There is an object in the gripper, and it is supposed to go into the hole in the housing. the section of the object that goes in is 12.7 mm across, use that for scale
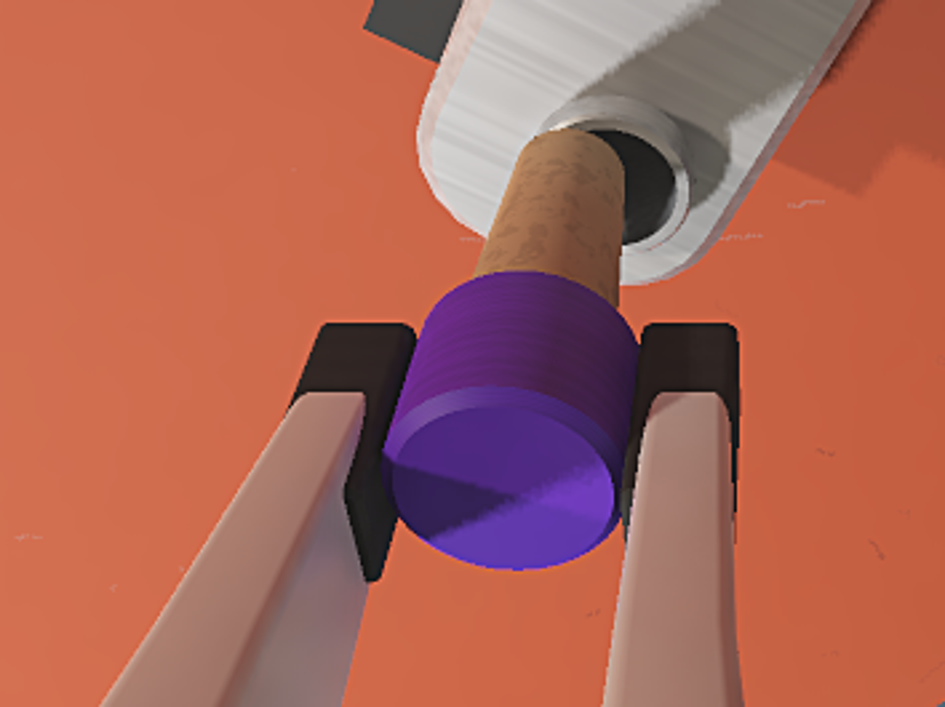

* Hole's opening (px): (609, 189)
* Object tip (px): (570, 177)
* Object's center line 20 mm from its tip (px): (545, 296)
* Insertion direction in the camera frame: [0.00, -0.62, 0.78]
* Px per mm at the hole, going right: 10.5
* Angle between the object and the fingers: 2°
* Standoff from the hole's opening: 0 mm
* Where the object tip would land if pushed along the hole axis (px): (570, 175)
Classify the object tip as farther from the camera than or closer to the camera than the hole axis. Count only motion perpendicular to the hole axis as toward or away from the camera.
Closer
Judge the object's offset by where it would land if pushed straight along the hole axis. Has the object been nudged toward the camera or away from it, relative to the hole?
Toward it
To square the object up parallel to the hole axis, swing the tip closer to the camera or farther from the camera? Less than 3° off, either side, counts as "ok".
ok
